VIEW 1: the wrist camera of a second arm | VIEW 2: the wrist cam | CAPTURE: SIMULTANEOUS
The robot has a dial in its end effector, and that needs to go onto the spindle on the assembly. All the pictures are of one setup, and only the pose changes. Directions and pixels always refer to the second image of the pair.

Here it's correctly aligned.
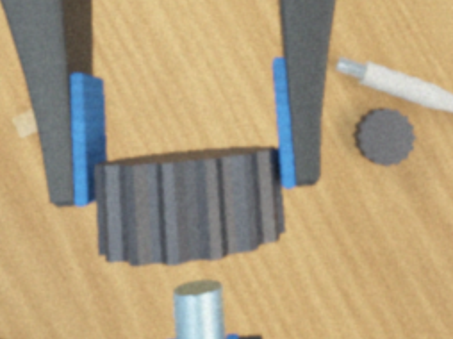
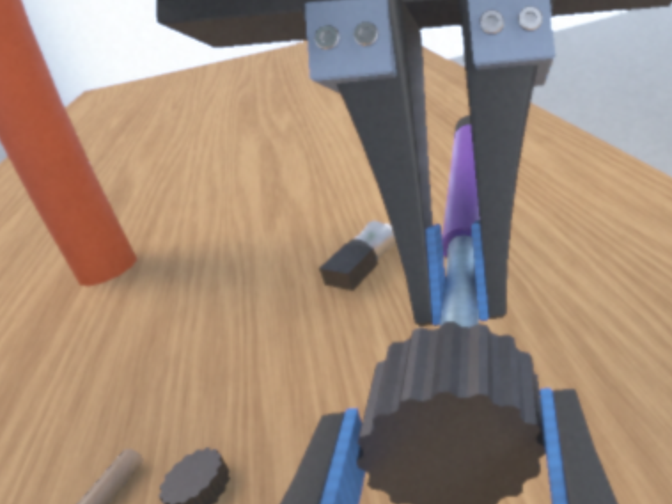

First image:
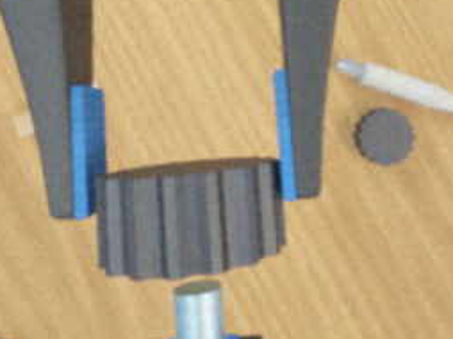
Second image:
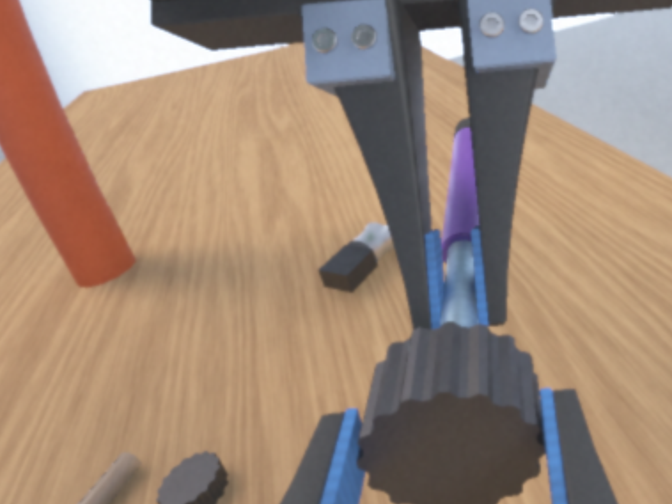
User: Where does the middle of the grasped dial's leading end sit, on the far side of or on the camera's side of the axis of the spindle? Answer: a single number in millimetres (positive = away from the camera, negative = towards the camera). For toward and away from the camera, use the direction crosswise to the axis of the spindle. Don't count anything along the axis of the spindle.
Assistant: -0.1

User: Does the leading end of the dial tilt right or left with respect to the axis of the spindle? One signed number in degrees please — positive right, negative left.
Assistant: -0.2

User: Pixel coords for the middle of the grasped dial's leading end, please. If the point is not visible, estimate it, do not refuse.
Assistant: (456, 383)

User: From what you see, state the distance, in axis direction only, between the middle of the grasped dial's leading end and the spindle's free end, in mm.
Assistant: 5.9 mm

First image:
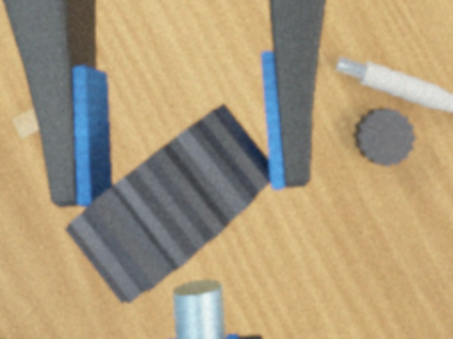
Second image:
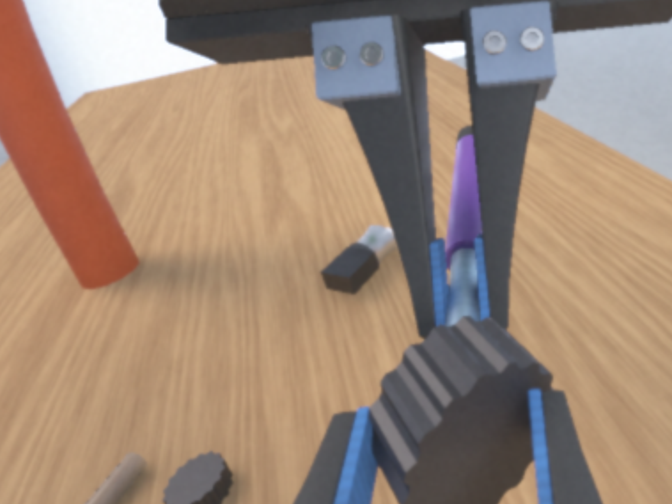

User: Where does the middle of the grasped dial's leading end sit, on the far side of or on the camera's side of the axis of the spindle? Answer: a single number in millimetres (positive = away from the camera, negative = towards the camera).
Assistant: -3.9

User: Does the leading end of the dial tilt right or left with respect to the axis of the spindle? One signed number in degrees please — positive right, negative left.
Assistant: -33.4

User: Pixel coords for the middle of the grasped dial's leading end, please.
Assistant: (445, 391)

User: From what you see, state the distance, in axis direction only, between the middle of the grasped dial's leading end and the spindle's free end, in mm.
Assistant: 9.8 mm
